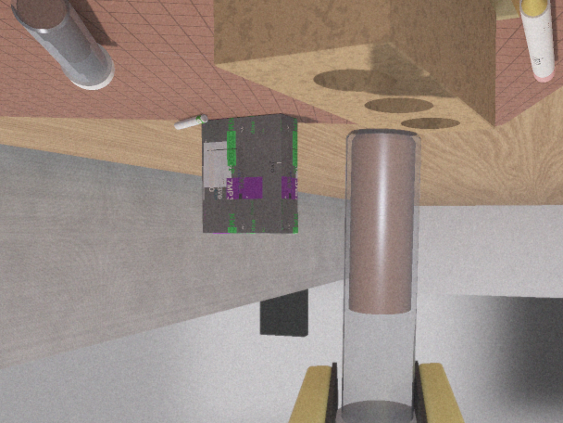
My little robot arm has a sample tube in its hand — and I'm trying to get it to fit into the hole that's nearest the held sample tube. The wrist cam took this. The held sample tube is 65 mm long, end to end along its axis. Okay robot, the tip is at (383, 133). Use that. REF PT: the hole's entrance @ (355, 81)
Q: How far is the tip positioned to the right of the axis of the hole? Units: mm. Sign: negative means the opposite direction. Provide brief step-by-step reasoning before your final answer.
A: Tip at (383, 133), hole at (355, 81)
Gap along the axis ≈ 9.3 mm
Pushed straight in, it lands at (384, 87)
Its miss has a component of 28.8 px to the right
Scale that way ≈ 5.02 px/mm
Offset = 28.8 / 5.02 = 5.7 mm
Answer: 5.7
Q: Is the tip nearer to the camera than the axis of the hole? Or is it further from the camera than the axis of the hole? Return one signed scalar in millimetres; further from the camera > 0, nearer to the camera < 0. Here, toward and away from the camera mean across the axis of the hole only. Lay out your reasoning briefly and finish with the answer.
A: Tip at (383, 133), hole at (355, 81)
Gap along the axis ≈ 9.3 mm
Pushed straight in, it lands at (384, 87)
Its miss has a component of 5.4 px further from the camera
Scale that way ≈ 1.32 px/mm
Offset = 5.4 / 1.32 = 4.1 mm
Answer: 4.1
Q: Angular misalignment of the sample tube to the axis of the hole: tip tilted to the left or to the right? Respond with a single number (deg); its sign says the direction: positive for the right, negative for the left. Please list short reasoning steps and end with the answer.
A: Tip at (383, 133)
50 mm back along its center line: (378, 373)
If it were straight, that would be at (383, 376)
The difference has a component of 4.7 px to the left
At about 4.77 px/mm, that's 4.7 / 4.77 = 1.0 mm
Its back end leans asin(1.0 / 50) = 1° that way, so its tip points to the right
Answer: 1
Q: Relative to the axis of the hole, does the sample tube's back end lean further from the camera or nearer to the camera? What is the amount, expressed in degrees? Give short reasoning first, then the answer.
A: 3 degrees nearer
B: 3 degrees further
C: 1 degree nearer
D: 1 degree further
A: If it were straight, the sample tube would be seen about 80° from end-on
It's seen about 83° from end-on
Its back end leans 83 - 80 = 3° further from the camera, so its tip points nearer to the camera
Answer: B
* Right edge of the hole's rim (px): (396, 82)
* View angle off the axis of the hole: 75 degrees
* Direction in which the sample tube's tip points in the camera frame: [0.03, -1.00, -0.08]
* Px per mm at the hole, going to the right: 5.1
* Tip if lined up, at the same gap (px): (355, 129)
